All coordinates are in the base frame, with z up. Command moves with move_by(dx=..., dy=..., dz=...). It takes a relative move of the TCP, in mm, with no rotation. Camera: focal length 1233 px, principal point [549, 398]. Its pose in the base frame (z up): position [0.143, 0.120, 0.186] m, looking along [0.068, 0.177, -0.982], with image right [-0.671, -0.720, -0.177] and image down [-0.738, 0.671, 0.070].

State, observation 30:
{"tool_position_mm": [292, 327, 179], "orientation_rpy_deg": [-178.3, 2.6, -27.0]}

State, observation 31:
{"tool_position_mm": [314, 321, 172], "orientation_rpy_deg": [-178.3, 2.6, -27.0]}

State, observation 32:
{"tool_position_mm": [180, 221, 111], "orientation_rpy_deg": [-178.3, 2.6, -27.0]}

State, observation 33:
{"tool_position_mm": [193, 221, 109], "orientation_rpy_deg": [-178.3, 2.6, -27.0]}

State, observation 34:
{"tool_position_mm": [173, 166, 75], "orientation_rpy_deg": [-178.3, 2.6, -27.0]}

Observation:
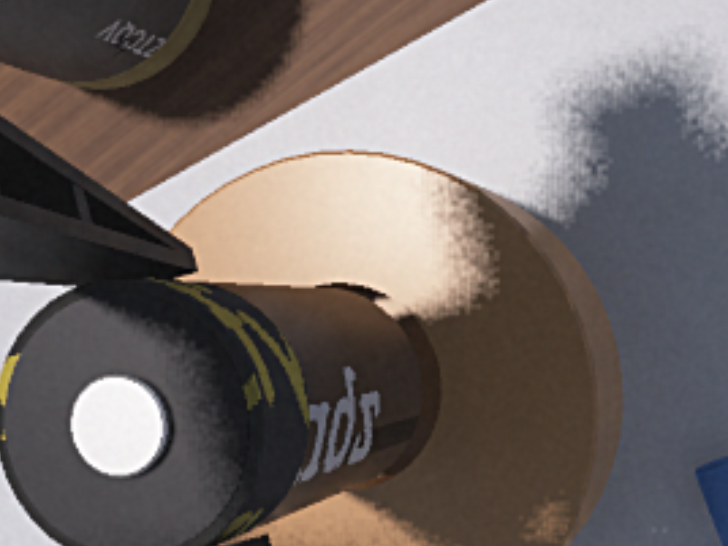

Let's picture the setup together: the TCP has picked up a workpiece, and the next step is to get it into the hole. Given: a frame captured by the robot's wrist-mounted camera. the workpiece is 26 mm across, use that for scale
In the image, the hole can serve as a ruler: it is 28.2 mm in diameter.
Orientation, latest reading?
[-178.3, 2.6, -27.0]
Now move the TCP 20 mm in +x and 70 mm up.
move_by(dx=20, dy=0, dz=70)
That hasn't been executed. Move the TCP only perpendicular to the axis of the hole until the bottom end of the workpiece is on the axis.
move_by(dx=0, dy=1, dz=0)
